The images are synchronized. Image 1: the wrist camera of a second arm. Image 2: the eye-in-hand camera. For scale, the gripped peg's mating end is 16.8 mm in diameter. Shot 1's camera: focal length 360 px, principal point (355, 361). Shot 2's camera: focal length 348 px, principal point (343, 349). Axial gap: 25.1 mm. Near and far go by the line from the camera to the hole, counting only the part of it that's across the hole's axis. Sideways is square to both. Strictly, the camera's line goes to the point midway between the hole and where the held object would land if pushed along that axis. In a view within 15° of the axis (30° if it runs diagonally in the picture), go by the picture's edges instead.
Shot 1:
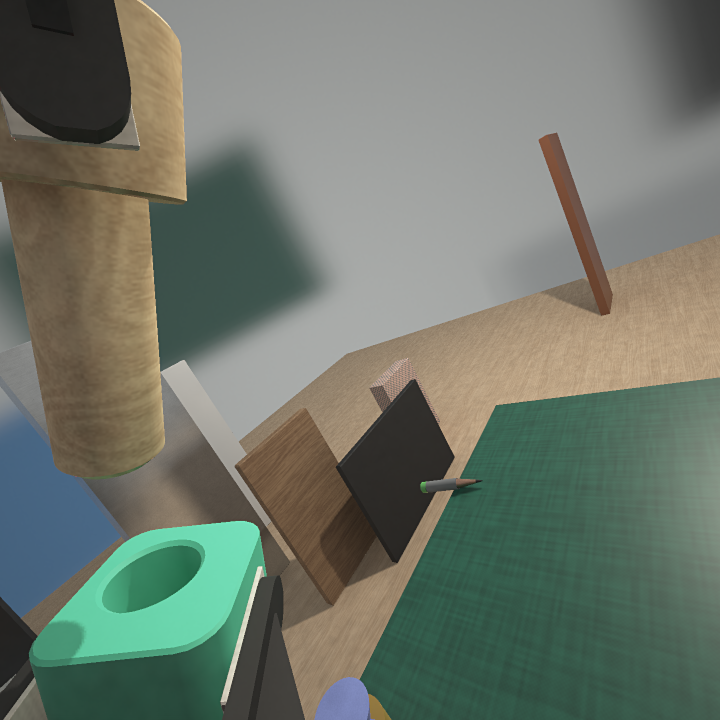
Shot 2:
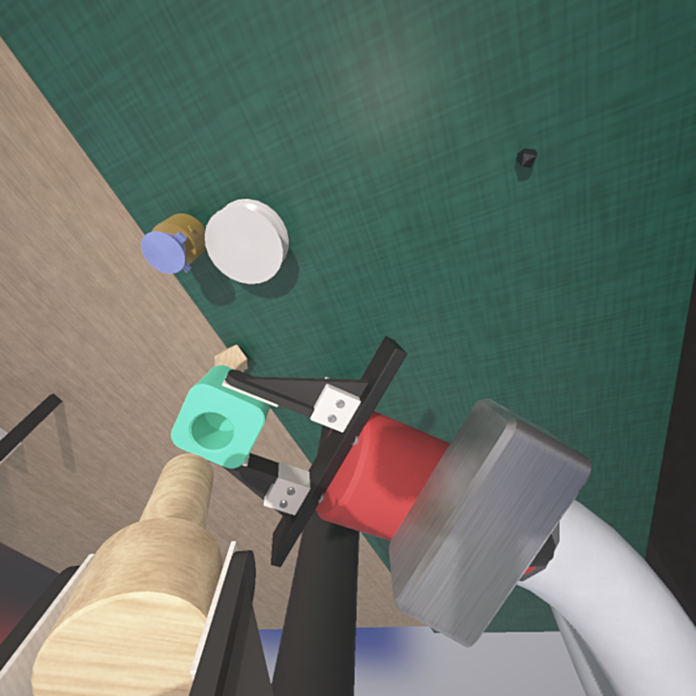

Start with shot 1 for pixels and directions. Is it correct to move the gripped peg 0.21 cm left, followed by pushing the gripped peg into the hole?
No. That move goes the wrong way. Tilt the gripped peg's rear end 4.3° left and 14.2° farther from the camera, pivoting on its tip. Shift the gripped peg 0.21 cm right. Then push it straight in.
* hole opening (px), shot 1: (153, 571)
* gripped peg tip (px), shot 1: (114, 457)
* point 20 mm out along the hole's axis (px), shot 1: (133, 479)
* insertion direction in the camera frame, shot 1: [0.10, 0.98, 0.17]
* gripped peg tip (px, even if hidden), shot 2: (188, 473)
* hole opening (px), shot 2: (211, 432)
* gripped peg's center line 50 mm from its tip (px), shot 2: (152, 590)
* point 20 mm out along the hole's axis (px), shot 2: (193, 460)
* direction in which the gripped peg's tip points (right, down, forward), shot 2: [-0.27, -0.16, 0.95]
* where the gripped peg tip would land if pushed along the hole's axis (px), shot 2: (212, 437)
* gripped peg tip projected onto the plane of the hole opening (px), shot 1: (141, 576)
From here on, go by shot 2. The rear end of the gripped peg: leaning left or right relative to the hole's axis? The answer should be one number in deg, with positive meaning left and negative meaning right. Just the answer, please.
-7.7
